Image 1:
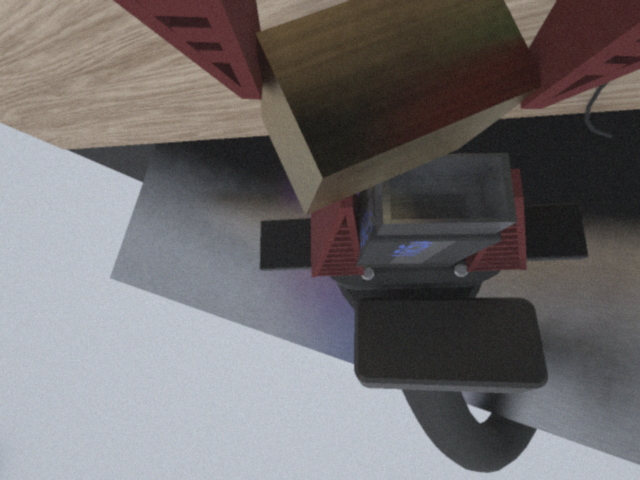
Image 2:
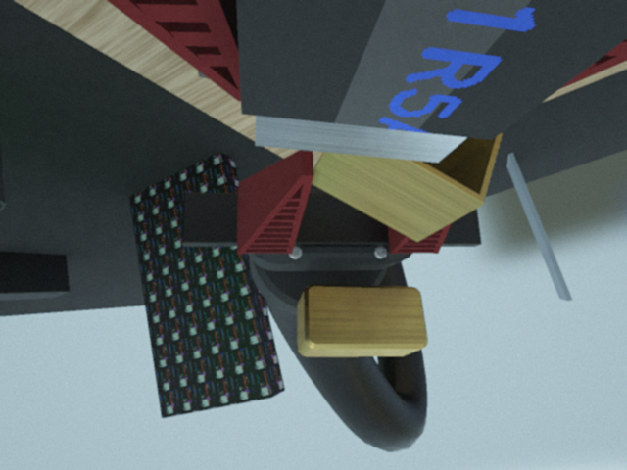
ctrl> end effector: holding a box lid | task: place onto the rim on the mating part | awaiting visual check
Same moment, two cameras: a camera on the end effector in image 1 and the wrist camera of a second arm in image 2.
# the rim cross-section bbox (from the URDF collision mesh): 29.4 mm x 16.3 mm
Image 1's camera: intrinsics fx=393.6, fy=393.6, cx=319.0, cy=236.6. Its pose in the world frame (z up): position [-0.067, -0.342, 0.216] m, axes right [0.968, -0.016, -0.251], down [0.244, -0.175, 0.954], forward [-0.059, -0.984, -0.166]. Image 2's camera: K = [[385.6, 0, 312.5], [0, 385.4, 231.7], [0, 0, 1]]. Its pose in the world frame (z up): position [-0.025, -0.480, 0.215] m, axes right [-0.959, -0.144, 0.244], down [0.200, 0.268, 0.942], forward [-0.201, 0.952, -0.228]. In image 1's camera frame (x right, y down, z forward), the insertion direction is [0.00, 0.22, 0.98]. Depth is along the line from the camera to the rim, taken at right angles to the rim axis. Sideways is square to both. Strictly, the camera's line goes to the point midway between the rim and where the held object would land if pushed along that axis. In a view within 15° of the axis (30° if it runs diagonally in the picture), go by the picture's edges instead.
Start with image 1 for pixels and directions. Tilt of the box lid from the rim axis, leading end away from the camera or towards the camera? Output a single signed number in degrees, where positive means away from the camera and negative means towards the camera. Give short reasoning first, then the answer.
If it were straight, the box lid would be seen about 28° from end-on
It's seen about 25° from end-on
Its back end leans 28 - 25 = 3° towards the camera, so its leading end points away from the camera
Answer: 3

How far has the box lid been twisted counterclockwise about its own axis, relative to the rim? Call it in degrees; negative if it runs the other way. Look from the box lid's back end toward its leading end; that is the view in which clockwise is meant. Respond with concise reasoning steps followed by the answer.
Across its leading end, its midline runs from (340, 89) to (383, 181)
Matched to the rim, that would run from (360, 86) to (362, 185)
So it's rolled about 24° counterclockwise
Answer: 24

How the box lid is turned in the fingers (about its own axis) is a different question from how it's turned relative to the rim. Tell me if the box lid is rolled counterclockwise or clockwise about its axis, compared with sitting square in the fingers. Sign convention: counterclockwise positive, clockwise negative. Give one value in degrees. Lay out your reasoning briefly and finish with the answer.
Across its leading end, its midline runs from (340, 89) to (383, 181)
Square in the fingers, that would run from (363, 86) to (360, 185)
So it's rolled about 27° counterclockwise
Answer: 27

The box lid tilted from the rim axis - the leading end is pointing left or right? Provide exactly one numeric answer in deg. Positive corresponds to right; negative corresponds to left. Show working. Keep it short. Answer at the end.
Leading end at (361, 135)
20 mm back along its center line: (392, 83)
If it were straight, that would be at (375, 69)
The difference has a component of 21.1 px right
At about 6.92 px/mm, that's 21.1 / 6.92 = 3.0 mm
Its back end leans asin(3.0 / 20) = 9° that way, so its leading end points left
Answer: -9
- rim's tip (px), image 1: (447, 187)
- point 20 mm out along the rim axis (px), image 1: (482, 148)
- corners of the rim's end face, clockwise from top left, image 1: (379, 154), (508, 152), (517, 221), (383, 223)
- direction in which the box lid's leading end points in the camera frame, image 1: [-0.11, 0.12, 0.99]
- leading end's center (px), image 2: (428, 128)
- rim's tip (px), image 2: (349, 107)
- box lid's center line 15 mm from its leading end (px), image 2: (395, 162)
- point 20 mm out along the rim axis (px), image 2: (326, 157)
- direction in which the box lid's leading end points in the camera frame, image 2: [0.27, -0.32, -0.91]
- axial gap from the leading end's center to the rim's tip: 13.9 mm
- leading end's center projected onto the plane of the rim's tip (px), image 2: (464, 89)
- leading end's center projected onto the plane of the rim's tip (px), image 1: (355, 164)
